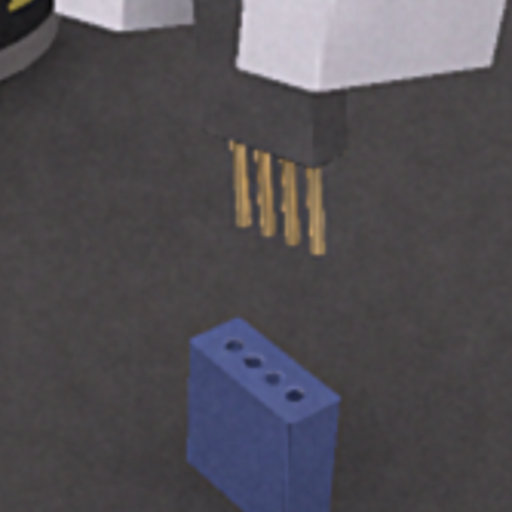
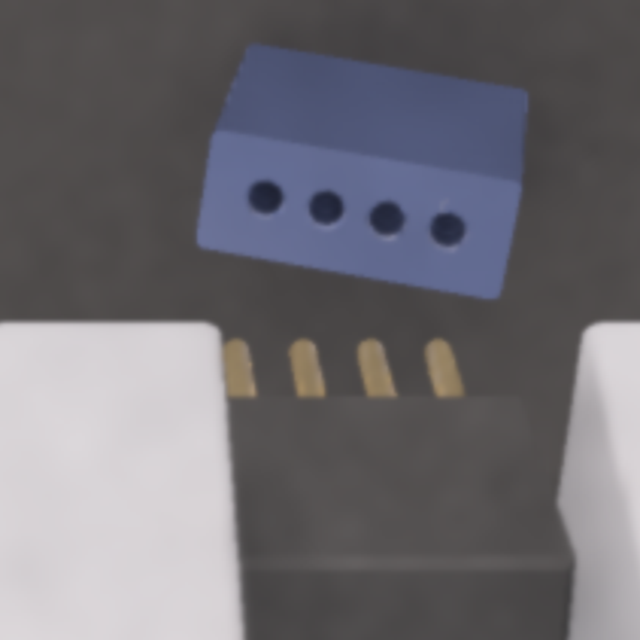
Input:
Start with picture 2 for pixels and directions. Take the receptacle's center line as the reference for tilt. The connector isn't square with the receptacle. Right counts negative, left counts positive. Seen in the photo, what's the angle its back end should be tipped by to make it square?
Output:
10.1°
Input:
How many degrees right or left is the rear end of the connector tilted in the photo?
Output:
10.1° right.
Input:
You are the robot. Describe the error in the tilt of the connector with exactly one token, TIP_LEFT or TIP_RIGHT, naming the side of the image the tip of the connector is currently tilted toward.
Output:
TIP_LEFT
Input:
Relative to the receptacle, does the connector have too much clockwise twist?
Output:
No.
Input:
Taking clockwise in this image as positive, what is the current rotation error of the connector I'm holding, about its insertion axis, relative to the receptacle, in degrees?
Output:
-6.9°
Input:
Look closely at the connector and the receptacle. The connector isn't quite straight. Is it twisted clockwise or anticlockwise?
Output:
anticlockwise
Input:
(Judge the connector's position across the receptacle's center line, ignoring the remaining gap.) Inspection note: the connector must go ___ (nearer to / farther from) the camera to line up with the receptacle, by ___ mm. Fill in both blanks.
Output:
Nearer to, 1 mm
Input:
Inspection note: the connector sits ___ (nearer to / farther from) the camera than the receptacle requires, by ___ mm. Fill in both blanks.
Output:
Farther from, 1 mm
